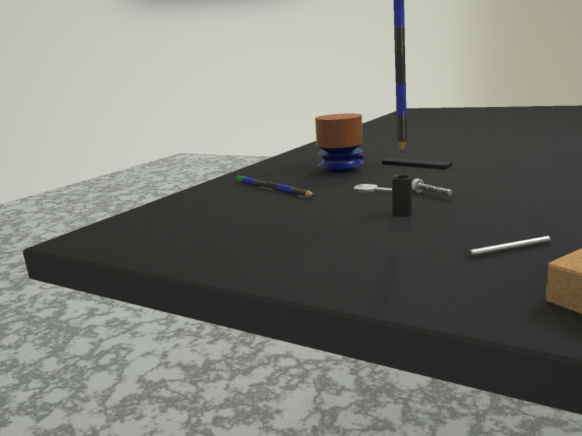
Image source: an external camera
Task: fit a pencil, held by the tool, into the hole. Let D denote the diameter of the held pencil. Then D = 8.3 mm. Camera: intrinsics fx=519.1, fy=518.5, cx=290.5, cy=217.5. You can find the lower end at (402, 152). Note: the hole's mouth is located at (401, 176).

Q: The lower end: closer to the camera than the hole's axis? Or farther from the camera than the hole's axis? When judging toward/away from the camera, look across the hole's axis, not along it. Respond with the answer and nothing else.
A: closer
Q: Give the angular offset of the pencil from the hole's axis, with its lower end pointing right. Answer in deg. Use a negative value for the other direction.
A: 1
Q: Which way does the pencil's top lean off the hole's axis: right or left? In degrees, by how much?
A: left, 1°
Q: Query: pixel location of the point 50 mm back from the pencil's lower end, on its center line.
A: (400, 92)
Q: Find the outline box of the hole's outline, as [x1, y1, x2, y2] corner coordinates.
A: [394, 175, 409, 178]
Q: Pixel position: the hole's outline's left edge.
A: (394, 176)
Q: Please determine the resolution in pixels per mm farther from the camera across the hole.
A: 0.3
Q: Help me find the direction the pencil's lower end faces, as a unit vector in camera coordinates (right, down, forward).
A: [0.09, 0.95, 0.30]
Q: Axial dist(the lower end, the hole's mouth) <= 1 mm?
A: no
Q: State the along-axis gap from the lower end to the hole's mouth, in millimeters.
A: 25 mm
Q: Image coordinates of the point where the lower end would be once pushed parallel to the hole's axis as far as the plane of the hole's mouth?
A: (402, 181)
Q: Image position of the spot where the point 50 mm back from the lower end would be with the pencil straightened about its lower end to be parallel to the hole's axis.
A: (401, 92)
